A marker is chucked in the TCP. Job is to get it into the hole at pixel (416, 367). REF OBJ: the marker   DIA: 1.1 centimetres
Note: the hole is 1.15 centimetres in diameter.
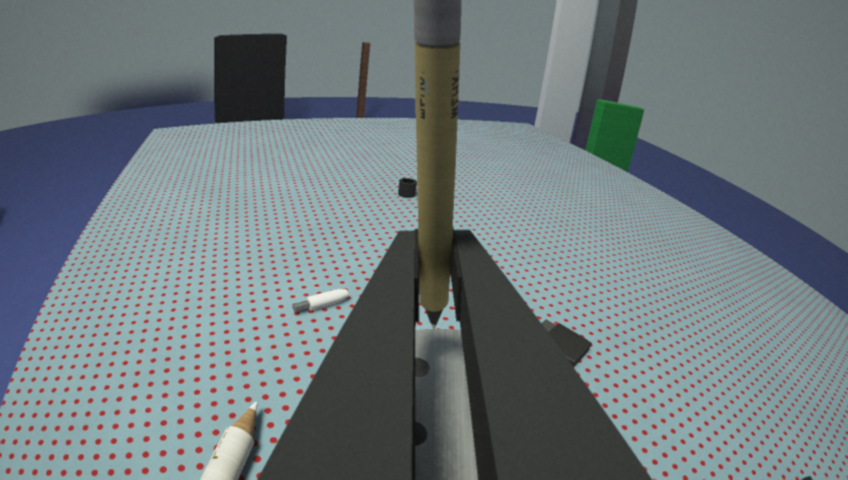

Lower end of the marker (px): (433, 328)
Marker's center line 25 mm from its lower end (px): (434, 289)
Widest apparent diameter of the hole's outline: 28 px
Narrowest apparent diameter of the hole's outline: 20 px
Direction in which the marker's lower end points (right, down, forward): [0.01, 0.73, 0.68]
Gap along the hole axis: 12.1 mm
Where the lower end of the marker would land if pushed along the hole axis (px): (430, 348)
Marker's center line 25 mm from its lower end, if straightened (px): (442, 278)
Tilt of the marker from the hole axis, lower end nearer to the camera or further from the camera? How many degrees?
Further, 15 degrees
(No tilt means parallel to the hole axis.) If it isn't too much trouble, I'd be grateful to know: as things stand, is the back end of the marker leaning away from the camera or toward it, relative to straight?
Toward
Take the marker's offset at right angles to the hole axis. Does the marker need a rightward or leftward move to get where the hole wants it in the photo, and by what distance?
Leftward, 4.6 mm
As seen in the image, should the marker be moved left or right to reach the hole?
Left
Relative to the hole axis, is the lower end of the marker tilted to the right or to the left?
Right
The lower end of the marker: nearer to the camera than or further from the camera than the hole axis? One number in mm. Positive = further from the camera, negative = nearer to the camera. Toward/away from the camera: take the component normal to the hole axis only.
12.2
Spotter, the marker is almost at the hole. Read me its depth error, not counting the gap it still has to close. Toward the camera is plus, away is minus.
-12.2 mm
